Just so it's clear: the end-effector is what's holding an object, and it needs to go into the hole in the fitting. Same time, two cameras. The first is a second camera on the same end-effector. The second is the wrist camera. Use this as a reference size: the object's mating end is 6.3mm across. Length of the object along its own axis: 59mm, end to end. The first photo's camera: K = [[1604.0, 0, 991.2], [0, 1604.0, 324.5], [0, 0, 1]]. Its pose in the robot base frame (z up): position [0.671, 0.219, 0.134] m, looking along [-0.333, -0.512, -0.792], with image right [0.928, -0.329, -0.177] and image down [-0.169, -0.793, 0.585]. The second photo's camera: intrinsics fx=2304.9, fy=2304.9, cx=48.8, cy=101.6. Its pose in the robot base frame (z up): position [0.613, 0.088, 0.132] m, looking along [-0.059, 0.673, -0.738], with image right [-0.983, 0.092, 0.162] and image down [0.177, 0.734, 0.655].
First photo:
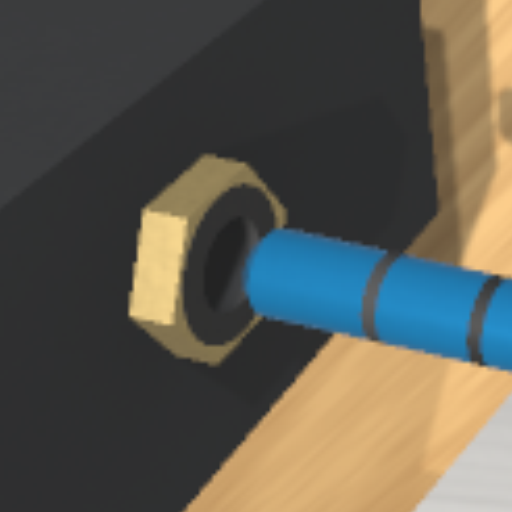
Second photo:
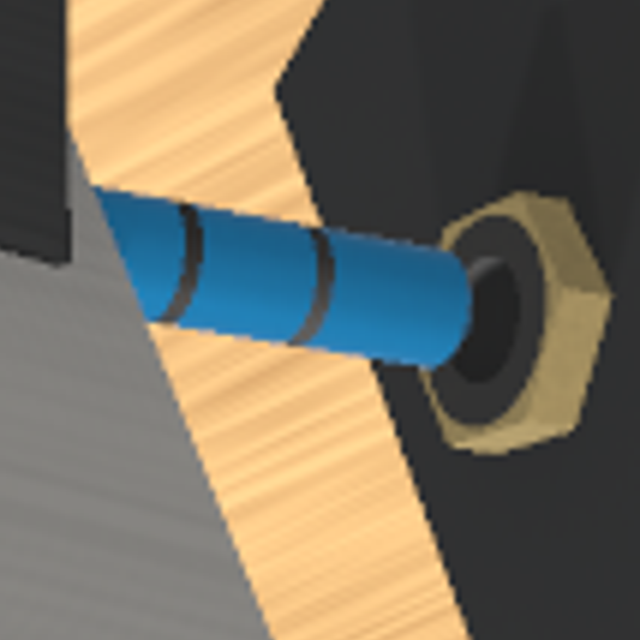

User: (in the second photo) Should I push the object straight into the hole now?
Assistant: Yes. It's lined up and straight, so guide it straight in.
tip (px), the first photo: (261, 269)
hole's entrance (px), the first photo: (231, 265)
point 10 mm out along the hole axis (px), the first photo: (368, 295)
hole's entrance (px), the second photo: (483, 320)
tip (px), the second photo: (450, 311)
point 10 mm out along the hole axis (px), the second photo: (321, 292)
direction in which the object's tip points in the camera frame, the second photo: [0.92, 0.18, 0.36]
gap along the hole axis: 2.0 mm
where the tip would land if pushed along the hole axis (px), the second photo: (482, 316)
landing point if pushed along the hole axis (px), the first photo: (233, 263)
